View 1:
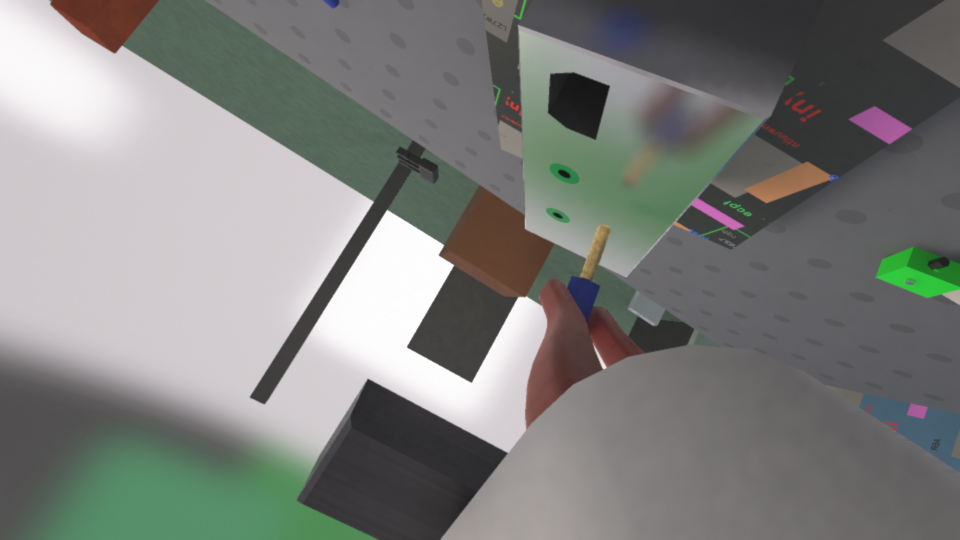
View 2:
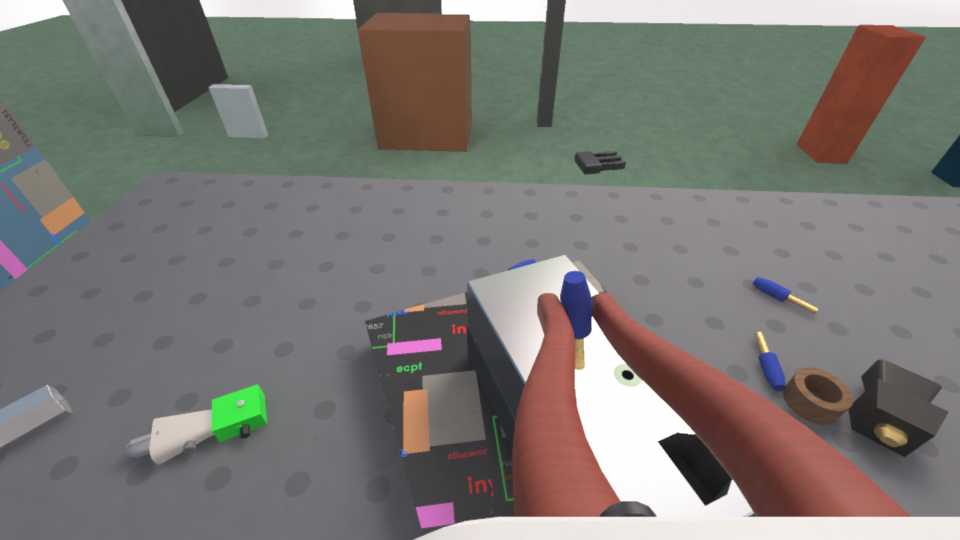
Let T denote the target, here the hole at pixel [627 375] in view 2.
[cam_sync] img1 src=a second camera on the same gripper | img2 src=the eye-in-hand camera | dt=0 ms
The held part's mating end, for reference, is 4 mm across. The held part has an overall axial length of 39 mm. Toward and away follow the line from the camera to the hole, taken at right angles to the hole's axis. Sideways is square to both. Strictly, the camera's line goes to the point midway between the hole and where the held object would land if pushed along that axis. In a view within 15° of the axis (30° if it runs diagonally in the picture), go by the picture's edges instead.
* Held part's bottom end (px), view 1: [605, 226]
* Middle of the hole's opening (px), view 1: [564, 173]
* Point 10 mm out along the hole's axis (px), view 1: [549, 201]
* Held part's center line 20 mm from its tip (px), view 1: [583, 287]
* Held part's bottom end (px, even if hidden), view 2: [579, 366]
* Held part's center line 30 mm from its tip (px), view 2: [575, 300]
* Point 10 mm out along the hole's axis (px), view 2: [634, 357]
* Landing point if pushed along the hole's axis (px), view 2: [575, 380]
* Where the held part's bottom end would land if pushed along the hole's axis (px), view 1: [616, 204]
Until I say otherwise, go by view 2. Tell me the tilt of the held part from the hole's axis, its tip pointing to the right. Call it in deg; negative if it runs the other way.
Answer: +11
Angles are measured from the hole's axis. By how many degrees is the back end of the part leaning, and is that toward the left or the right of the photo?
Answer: 11°, toward the left.
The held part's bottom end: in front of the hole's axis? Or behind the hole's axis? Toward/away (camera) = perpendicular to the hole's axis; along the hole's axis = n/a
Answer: In front
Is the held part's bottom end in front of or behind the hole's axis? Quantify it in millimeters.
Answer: In front, 10 mm
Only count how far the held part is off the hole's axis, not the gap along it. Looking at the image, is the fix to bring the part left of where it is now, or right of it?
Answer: The fix is to bring it right.
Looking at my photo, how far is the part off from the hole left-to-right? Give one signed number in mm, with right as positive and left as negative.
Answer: -16 mm
